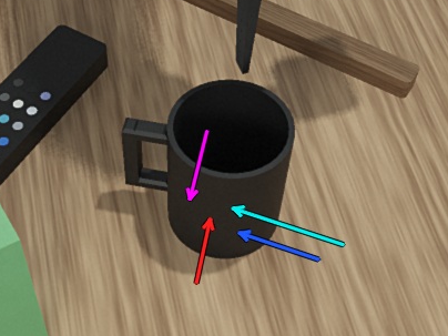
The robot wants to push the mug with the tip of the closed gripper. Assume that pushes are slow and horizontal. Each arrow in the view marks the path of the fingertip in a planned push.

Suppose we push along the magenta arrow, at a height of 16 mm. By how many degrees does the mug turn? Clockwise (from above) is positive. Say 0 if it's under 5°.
-27
